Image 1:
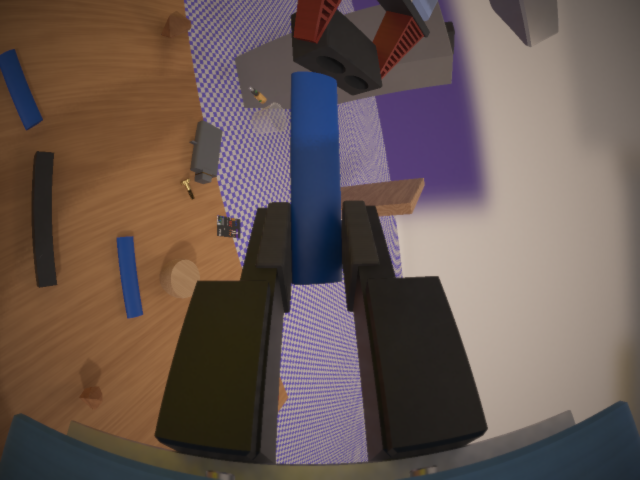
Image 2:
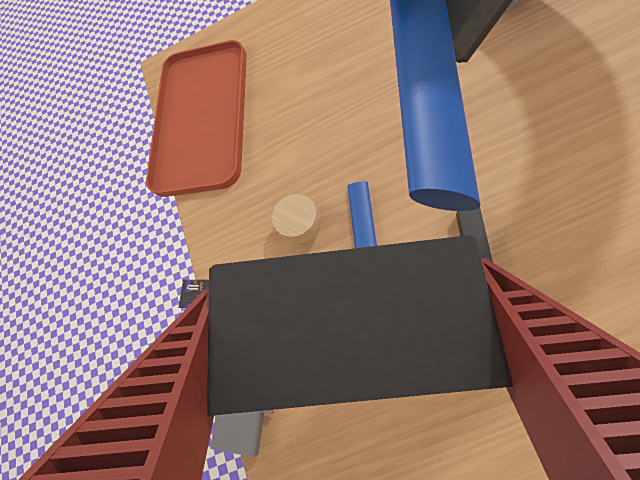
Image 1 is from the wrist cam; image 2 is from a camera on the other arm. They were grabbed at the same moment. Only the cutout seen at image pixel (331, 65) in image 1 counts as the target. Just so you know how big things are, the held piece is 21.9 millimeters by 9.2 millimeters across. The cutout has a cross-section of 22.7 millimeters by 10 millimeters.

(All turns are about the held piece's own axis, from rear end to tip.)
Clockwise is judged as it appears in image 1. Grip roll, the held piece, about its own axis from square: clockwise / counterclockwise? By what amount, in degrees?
23 degrees clockwise
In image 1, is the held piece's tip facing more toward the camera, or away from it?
away
